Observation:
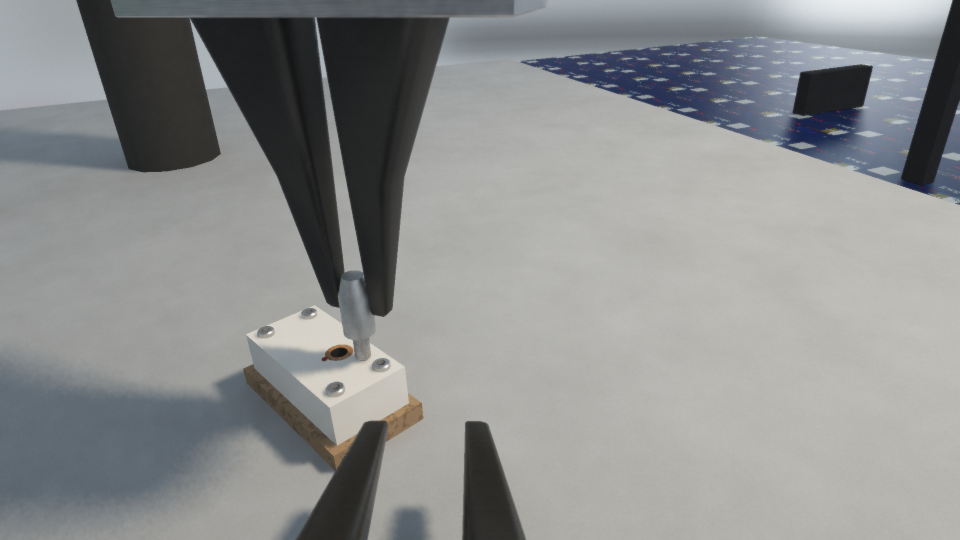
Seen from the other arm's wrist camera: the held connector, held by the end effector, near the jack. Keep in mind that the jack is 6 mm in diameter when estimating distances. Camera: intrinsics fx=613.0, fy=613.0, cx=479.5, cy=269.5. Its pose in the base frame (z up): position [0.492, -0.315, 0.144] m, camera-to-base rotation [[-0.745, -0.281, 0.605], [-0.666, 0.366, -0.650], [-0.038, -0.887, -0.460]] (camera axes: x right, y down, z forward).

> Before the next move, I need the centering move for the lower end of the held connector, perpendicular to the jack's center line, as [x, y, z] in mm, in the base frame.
[9.5, 3.2, 0.0]
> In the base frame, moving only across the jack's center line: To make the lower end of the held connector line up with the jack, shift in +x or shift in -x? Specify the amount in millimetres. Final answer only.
9.5 mm +x
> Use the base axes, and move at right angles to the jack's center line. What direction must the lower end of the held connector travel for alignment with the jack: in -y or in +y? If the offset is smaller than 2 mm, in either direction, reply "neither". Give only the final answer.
+y
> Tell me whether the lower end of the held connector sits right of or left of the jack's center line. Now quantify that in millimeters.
7.8 mm right
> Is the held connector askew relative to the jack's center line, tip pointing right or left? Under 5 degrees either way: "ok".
ok
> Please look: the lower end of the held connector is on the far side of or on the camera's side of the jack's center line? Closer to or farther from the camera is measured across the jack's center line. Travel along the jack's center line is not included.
camera's side
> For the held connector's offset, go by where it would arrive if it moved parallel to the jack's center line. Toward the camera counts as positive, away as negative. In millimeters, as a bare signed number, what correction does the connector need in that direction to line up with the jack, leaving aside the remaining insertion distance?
-6.3
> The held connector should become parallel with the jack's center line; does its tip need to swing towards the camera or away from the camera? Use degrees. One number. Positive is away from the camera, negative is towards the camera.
-1
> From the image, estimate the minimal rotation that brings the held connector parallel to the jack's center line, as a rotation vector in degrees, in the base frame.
[0, 1, 0]
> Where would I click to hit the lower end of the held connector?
(363, 357)
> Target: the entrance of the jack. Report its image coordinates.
(339, 352)
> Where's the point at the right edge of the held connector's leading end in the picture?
(369, 356)
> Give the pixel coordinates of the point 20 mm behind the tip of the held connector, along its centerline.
(356, 308)
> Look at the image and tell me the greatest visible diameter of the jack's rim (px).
18
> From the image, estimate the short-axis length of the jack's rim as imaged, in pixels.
9
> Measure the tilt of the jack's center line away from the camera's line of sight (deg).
57
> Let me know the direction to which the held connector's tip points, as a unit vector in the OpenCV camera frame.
[0.02, 0.88, 0.47]
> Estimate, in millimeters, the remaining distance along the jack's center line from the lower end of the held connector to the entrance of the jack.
0.2 mm
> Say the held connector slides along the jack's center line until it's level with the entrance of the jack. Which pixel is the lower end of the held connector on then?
(363, 358)
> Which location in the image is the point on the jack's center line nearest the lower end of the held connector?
(339, 351)
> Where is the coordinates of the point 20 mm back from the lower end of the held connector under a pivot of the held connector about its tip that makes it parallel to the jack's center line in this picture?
(355, 307)
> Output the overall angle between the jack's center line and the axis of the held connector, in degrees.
1
